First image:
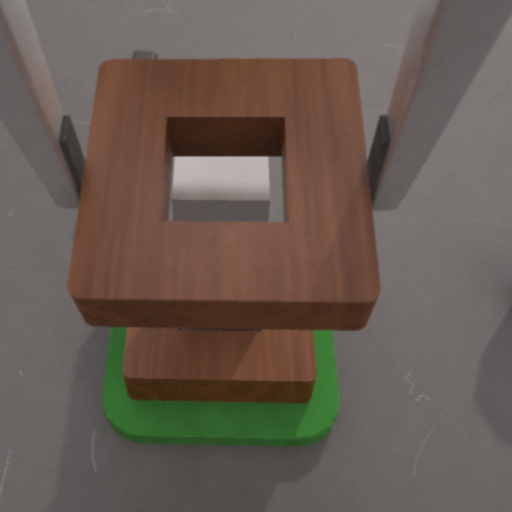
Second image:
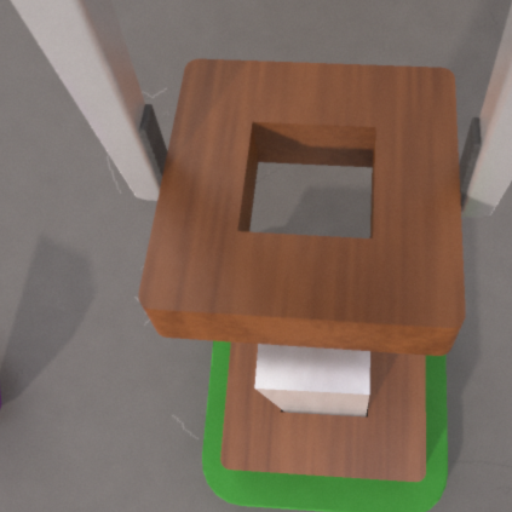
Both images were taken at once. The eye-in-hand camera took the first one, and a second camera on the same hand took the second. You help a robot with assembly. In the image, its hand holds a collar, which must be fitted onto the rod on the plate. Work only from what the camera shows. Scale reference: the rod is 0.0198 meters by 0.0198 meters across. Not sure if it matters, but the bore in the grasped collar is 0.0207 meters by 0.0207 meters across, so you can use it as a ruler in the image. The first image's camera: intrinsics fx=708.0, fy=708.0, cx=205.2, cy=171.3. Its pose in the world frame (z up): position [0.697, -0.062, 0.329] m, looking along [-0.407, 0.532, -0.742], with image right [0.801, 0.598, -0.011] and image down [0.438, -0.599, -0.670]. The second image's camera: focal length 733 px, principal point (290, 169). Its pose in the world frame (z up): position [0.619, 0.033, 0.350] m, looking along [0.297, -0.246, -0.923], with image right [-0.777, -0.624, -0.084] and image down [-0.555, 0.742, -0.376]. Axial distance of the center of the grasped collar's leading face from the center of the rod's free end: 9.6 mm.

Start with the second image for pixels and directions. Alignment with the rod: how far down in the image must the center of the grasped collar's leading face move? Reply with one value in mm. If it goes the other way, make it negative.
18.8
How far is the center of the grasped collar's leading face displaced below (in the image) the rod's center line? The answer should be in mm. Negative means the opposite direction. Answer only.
-18.8
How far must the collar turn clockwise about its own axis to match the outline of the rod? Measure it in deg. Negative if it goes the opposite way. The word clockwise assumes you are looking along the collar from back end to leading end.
-1
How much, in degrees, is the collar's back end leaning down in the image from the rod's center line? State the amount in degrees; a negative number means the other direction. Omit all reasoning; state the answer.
-10
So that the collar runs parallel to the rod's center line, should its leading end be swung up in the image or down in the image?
up
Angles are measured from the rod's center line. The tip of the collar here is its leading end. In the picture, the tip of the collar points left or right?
left
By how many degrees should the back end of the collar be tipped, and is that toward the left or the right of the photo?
2°, toward the left.
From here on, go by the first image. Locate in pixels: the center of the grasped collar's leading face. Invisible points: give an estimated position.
(226, 203)
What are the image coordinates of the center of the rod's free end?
(221, 163)
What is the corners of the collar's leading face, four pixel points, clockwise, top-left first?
(110, 100), (347, 100), (369, 331), (81, 327)
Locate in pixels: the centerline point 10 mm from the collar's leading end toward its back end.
(224, 175)
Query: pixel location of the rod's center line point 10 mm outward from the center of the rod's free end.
(221, 130)
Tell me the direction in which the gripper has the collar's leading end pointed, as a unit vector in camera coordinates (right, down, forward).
[0.04, 0.53, 0.85]
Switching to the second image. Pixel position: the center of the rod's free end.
(314, 333)
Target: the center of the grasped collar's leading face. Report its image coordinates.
(310, 214)
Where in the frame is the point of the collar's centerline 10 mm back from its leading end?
(309, 185)
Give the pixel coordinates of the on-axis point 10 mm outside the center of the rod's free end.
(311, 323)
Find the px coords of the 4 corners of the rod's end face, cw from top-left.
(263, 276), (371, 280), (369, 394), (254, 388)
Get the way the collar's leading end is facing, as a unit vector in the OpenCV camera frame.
[0.04, 0.53, 0.85]
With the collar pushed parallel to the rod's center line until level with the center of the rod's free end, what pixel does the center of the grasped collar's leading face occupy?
(313, 231)
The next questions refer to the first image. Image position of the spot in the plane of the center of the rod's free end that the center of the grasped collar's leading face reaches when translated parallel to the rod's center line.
(225, 235)
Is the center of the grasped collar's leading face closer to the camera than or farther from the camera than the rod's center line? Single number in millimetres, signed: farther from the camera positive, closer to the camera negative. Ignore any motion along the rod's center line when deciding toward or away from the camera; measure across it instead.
-18.8
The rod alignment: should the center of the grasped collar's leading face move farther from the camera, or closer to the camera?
farther
